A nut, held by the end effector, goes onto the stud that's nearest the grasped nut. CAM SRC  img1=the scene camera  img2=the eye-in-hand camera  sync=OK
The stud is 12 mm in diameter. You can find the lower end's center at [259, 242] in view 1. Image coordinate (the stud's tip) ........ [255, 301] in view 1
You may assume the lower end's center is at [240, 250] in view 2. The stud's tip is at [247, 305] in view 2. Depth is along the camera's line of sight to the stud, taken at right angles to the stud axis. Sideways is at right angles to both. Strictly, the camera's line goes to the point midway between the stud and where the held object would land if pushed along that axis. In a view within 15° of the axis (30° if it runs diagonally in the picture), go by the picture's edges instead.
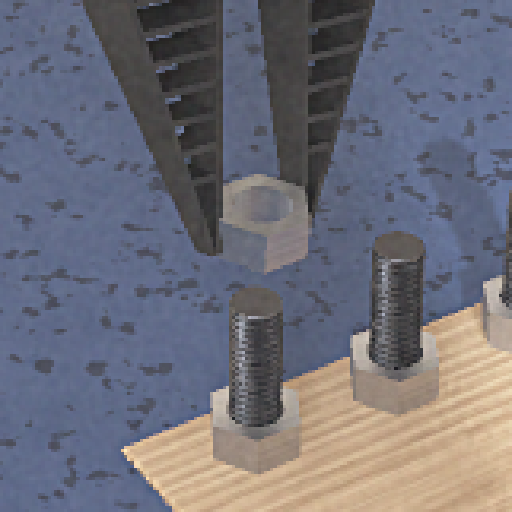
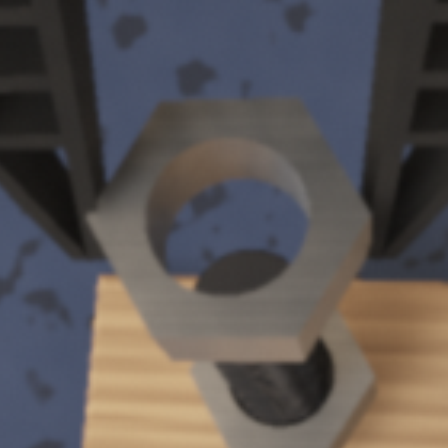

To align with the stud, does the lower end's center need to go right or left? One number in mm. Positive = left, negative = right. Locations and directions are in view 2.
1
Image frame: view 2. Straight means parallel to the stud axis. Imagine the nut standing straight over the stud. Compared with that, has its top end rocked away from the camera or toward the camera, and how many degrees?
Toward the camera, 3 degrees.
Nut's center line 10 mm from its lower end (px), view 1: [262, 205]
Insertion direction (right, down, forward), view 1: [0.03, 0.85, 0.53]
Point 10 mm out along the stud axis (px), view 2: [233, 274]
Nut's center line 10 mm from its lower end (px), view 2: [226, 216]
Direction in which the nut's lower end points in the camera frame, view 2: [0.12, 0.21, 0.97]
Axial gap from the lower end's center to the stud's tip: 15 mm
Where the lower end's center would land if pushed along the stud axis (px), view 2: [261, 299]
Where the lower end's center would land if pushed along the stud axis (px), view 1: [259, 298]
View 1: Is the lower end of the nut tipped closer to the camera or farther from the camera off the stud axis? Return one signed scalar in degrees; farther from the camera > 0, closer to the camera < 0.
1
